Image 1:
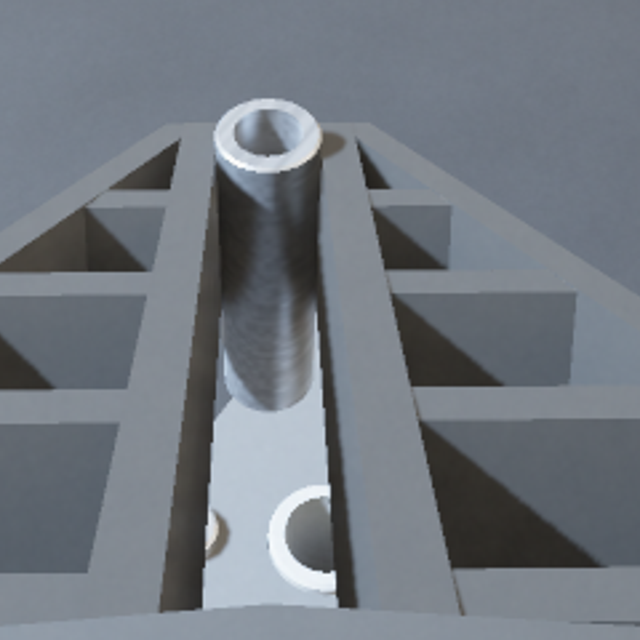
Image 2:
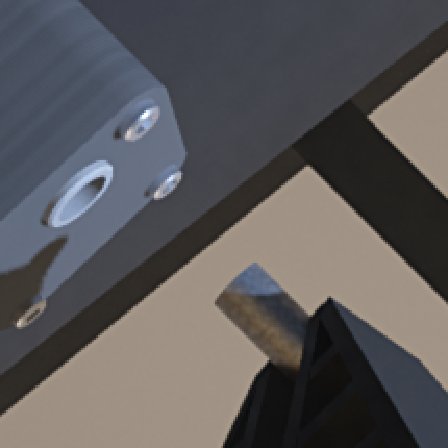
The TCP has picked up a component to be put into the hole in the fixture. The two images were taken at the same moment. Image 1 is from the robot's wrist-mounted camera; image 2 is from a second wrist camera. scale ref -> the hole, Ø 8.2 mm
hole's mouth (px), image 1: (325, 533)
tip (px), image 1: (269, 374)
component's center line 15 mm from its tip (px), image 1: (268, 263)
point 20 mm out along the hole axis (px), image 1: (331, 416)
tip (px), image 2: (235, 283)
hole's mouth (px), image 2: (82, 198)
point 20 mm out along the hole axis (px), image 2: (190, 305)
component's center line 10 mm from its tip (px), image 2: (288, 336)
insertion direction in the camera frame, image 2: [-0.71, -0.71, -0.03]
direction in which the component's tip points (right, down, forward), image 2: [-0.71, -0.71, -0.03]
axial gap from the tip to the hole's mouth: 22 mm
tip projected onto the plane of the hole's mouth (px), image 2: (117, 165)
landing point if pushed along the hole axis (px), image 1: (269, 506)

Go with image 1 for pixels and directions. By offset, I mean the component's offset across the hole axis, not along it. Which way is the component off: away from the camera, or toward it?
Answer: away

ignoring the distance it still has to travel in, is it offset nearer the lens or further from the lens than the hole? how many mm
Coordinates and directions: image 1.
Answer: further from the lens, 3 mm

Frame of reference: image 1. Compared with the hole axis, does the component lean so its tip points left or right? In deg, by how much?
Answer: 0 degrees
